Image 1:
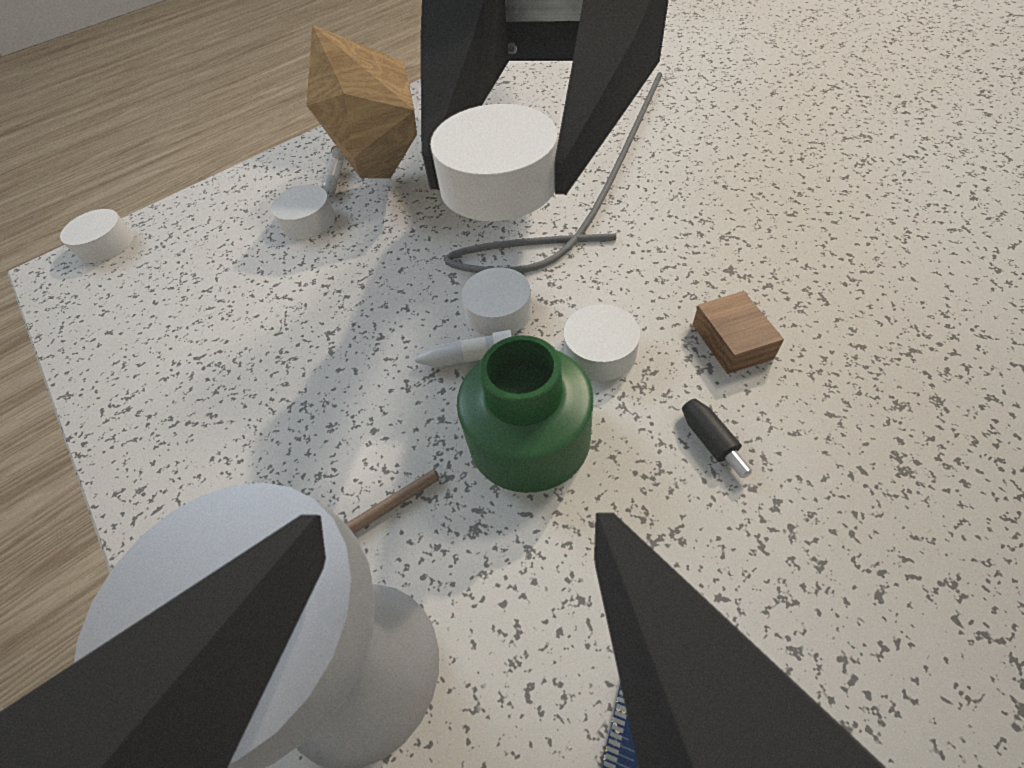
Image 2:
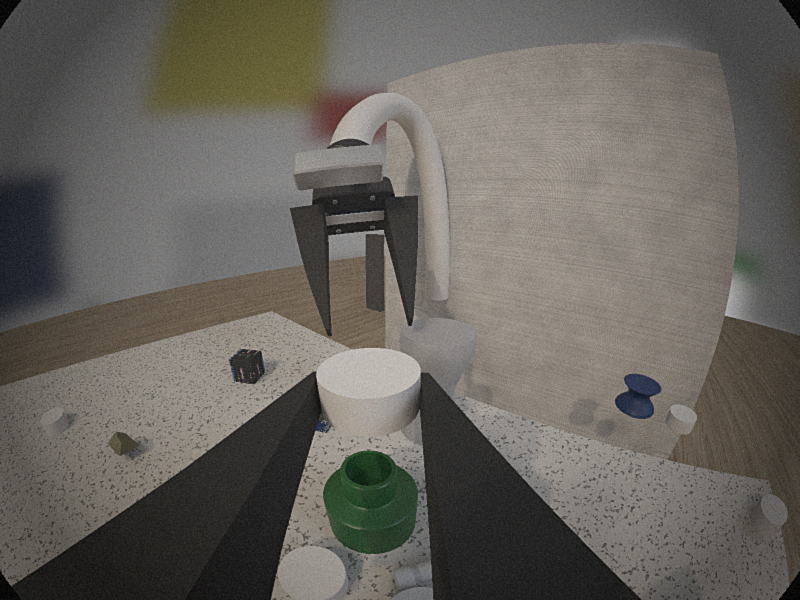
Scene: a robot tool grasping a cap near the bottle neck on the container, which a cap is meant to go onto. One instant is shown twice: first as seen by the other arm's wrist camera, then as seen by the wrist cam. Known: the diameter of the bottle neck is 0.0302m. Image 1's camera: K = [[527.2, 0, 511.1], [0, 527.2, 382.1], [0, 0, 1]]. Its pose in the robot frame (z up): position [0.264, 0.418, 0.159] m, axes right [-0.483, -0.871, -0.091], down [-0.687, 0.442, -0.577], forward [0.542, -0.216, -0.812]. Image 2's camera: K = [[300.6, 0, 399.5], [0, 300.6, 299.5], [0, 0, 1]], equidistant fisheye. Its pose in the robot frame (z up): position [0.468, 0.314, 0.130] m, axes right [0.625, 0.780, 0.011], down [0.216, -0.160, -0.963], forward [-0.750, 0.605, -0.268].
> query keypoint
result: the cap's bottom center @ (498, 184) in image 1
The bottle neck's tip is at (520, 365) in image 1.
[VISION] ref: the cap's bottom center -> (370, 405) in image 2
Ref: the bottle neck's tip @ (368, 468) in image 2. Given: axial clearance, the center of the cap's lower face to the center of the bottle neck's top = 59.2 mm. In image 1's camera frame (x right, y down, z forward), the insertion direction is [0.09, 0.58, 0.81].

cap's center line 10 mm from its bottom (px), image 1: (495, 153)
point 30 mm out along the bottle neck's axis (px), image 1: (512, 308)
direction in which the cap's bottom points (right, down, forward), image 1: [0.07, 0.58, 0.81]
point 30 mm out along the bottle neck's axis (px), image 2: (365, 426)
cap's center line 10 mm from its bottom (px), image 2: (369, 382)
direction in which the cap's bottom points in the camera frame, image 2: [0.01, 0.96, 0.27]
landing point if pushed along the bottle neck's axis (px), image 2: (376, 502)
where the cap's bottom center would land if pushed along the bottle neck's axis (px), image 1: (515, 318)
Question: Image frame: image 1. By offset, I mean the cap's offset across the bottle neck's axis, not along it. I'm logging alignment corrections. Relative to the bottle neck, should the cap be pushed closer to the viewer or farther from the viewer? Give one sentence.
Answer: It should be pushed closer to the viewer.
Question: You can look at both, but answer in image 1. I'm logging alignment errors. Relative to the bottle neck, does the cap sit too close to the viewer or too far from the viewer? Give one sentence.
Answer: It sits too far from the viewer.
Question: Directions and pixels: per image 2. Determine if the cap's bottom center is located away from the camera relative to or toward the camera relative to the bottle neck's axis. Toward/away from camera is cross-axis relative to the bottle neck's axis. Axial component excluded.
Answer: toward
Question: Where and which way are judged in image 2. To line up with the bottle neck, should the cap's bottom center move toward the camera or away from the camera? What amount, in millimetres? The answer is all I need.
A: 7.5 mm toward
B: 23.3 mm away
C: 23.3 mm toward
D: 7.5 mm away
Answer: B
